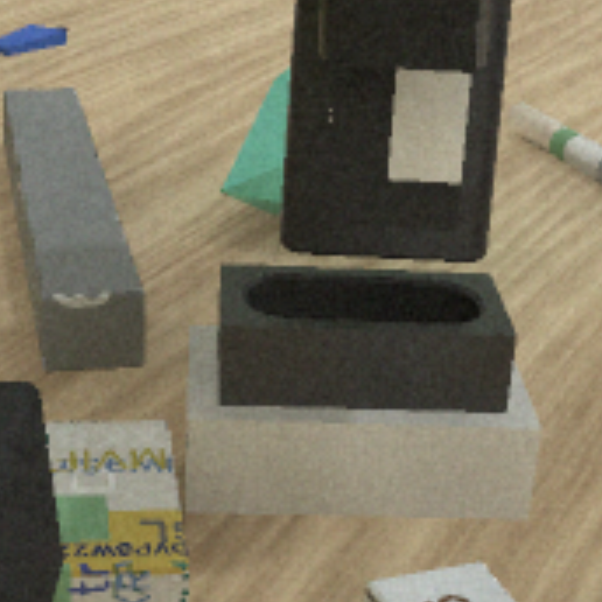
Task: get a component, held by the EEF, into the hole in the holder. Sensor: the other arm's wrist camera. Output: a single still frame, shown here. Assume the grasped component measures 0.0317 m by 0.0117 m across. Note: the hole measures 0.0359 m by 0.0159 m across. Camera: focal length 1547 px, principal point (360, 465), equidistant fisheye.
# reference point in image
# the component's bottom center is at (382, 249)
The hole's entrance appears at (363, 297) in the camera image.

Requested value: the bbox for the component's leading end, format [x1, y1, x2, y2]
[283, 238, 480, 262]

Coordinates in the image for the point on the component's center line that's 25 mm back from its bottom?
(396, 88)

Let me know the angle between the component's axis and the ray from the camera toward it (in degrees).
76°

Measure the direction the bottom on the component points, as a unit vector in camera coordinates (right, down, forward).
[-0.08, 0.92, 0.37]

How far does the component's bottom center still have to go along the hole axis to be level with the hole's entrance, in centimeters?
0.75 cm

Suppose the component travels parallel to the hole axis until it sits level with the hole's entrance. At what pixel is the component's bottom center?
(378, 294)

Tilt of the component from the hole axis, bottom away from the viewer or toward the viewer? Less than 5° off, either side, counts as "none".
Toward

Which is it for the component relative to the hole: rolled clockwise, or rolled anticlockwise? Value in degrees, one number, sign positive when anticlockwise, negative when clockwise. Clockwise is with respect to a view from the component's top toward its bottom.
0

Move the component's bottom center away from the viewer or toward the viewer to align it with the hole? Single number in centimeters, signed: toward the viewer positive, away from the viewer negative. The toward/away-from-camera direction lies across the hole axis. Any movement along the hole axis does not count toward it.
0.17

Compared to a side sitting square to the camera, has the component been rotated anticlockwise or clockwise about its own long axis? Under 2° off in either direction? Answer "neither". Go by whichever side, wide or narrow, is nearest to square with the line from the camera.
Anticlockwise

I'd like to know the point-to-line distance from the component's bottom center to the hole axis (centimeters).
0.28 cm
